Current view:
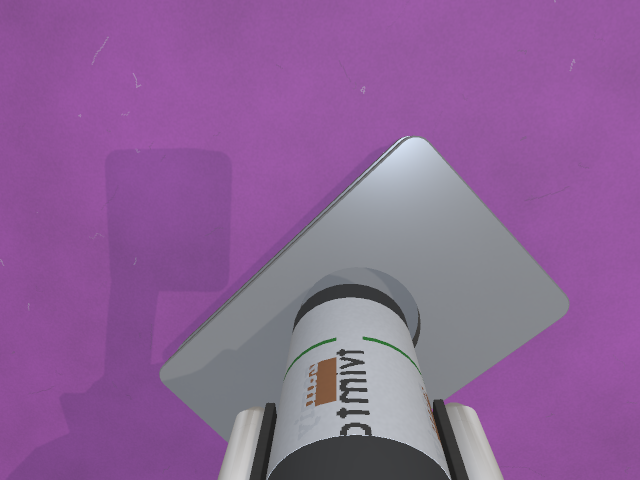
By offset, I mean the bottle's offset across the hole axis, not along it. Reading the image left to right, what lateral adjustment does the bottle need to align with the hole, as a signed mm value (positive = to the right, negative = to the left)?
+2.3 mm
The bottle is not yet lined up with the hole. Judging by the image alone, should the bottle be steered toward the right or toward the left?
Toward the right
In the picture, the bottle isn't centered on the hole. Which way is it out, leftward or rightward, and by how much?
Leftward, 2.3 mm
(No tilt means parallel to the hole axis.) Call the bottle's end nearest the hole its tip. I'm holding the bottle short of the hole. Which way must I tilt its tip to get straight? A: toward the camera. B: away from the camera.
B
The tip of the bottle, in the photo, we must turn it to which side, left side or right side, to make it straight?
right
